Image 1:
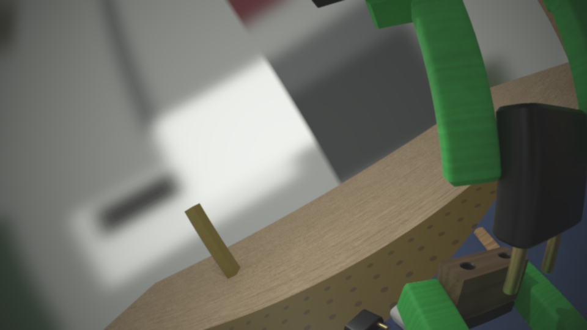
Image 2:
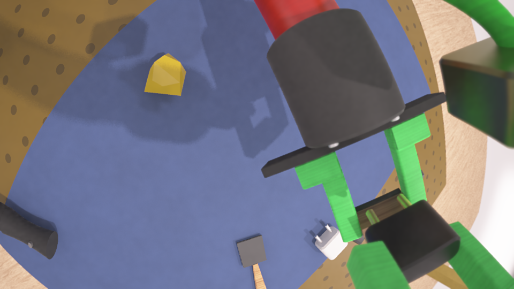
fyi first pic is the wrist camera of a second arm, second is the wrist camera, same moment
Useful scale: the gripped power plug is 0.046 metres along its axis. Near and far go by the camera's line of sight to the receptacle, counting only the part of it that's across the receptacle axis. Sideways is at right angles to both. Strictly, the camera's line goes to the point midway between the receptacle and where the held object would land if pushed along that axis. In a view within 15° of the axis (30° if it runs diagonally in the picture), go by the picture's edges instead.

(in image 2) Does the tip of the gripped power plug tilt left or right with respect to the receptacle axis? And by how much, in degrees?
3.6° left
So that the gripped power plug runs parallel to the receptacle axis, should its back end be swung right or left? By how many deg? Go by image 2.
3.6° left
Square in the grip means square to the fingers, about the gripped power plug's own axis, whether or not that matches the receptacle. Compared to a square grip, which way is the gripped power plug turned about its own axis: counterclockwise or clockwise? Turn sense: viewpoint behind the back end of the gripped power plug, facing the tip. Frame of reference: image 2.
counterclockwise
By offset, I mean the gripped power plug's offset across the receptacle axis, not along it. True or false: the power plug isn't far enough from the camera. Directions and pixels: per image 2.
True
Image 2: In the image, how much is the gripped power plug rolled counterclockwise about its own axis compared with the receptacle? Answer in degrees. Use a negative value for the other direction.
-0.5
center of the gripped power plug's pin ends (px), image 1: [529, 281]
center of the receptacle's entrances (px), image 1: [487, 260]
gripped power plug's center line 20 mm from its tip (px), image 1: [544, 213]
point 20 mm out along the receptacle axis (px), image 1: [498, 202]
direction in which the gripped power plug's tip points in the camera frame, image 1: [0.07, 0.99, 0.08]
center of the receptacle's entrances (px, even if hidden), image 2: [389, 226]
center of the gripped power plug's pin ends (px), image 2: [384, 204]
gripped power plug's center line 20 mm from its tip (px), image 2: [400, 227]
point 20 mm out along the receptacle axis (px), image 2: [401, 250]
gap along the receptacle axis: 1.1 mm
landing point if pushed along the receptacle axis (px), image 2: [384, 203]
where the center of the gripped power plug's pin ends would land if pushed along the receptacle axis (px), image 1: [528, 284]
